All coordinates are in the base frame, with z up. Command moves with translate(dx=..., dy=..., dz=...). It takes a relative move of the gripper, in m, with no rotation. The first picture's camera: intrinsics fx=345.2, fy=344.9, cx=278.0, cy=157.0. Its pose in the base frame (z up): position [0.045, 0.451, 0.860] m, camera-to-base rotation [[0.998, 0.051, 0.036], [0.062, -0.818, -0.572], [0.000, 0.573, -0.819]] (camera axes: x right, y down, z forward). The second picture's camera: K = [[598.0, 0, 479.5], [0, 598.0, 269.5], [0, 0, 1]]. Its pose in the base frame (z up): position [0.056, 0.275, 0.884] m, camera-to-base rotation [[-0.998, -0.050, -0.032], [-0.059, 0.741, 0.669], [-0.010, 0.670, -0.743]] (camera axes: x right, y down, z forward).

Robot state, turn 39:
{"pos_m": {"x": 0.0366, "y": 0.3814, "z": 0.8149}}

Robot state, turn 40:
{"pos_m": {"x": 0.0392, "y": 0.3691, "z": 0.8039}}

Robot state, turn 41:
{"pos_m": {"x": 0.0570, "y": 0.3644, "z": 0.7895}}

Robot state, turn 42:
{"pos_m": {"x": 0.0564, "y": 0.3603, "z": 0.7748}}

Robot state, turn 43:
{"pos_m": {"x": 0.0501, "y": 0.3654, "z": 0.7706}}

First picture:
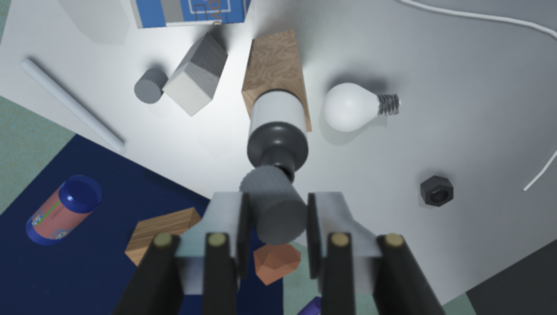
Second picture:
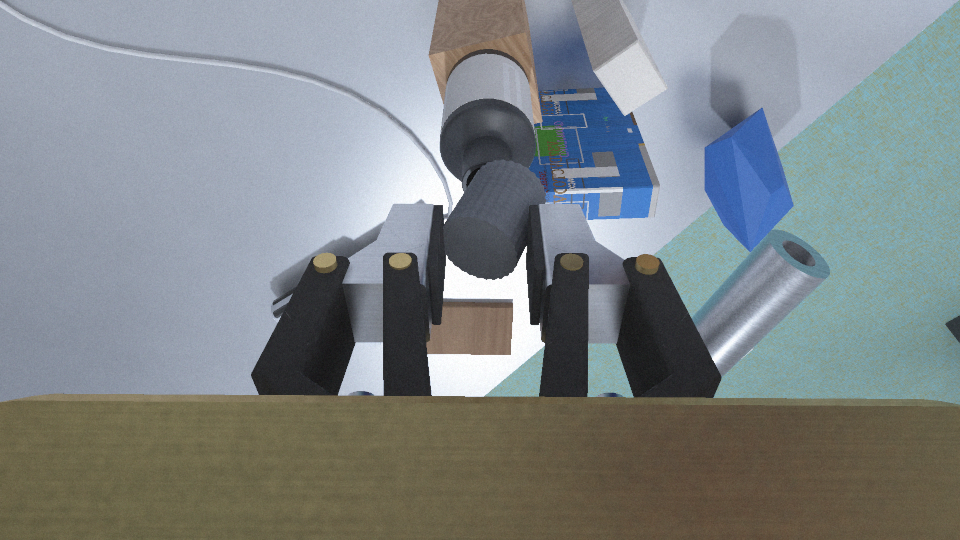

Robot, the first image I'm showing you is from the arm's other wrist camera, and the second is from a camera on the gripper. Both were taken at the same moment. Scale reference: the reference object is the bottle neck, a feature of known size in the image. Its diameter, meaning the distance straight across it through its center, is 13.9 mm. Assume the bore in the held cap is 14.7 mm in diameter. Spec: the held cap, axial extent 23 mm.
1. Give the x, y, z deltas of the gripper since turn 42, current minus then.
{"x": -0.0063, "y": 0.0051, "z": -0.0042}

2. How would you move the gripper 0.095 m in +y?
translate(dx=0.0000, dy=0.0950, dz=0.0000)

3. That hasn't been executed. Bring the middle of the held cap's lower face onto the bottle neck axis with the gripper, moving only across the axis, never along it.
translate(dx=0.0056, dy=0.0012, dz=0.0000)
